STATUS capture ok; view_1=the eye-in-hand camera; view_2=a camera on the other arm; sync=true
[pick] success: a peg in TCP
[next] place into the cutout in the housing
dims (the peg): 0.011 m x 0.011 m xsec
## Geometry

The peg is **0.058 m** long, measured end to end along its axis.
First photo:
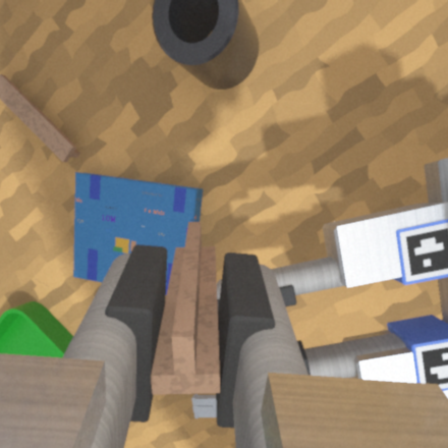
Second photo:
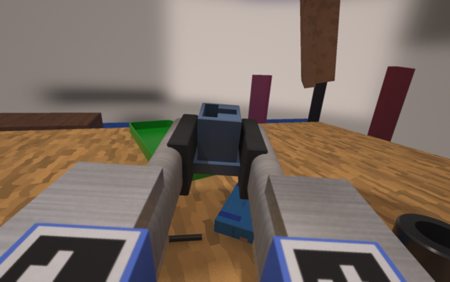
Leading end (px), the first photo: (195, 241)
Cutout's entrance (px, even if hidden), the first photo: (248, 347)
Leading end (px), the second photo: (317, 81)
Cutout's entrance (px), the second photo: (220, 110)
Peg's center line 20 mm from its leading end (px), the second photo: (319, 23)
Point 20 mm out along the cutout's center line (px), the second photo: (224, 53)
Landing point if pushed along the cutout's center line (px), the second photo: (308, 110)
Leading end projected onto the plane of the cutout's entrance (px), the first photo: (198, 239)
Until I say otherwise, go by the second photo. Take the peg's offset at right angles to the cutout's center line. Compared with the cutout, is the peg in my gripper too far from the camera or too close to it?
It's too far from the camera.
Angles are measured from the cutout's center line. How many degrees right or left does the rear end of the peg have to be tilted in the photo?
16.3° right.
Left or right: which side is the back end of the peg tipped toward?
Left
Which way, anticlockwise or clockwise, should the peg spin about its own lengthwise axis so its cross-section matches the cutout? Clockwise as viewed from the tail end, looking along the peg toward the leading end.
Anticlockwise
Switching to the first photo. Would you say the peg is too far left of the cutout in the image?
Yes
